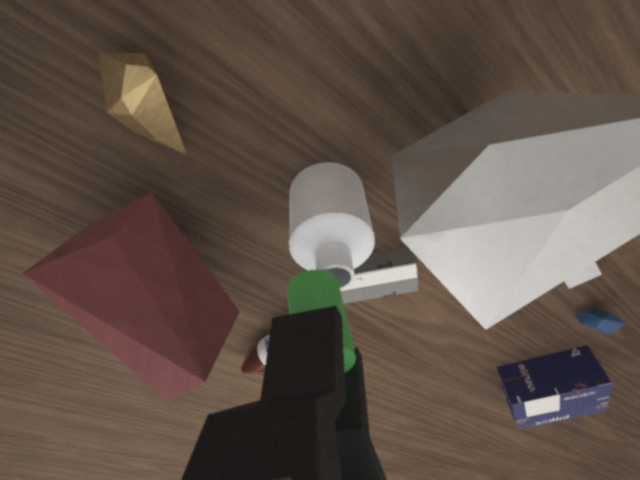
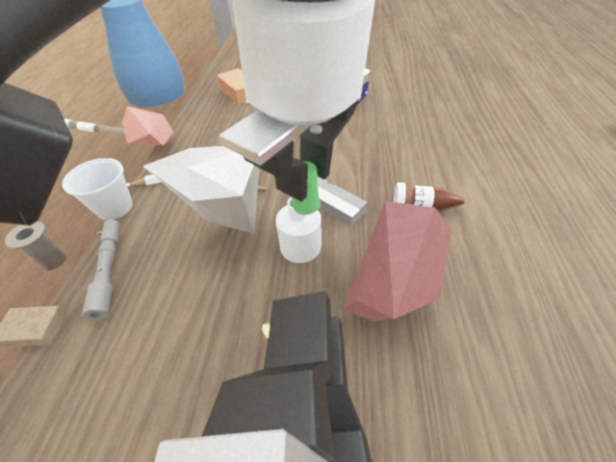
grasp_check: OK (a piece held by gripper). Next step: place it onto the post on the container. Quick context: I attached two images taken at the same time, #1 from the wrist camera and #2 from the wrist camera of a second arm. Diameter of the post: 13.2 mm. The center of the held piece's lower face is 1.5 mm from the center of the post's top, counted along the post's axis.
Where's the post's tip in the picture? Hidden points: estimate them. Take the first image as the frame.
(335, 278)
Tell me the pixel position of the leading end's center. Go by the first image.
(313, 287)
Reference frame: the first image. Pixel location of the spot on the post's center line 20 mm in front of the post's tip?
(341, 328)
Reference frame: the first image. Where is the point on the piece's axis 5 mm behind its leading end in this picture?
(314, 298)
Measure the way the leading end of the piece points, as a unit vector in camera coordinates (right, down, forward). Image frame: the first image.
[-0.13, -0.66, 0.74]
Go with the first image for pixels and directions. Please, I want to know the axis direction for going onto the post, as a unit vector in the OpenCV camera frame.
[-0.05, -0.69, 0.72]
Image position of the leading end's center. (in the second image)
(306, 205)
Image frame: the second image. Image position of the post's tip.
(296, 202)
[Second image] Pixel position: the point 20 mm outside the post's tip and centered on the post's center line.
(295, 179)
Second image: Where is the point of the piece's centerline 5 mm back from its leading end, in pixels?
(305, 200)
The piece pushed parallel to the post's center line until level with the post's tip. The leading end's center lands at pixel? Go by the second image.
(306, 207)
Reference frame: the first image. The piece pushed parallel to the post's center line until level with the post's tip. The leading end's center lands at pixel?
(312, 284)
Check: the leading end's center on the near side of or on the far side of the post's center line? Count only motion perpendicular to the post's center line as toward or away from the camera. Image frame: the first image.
far side
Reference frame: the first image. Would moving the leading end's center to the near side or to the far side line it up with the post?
near side
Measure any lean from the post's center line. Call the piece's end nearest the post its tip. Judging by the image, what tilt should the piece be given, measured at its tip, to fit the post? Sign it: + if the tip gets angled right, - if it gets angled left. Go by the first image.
4.7°
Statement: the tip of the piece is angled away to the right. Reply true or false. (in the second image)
true
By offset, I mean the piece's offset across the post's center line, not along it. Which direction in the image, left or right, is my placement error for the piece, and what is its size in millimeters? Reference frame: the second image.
Right, 6.4 mm
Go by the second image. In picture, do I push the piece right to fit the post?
No
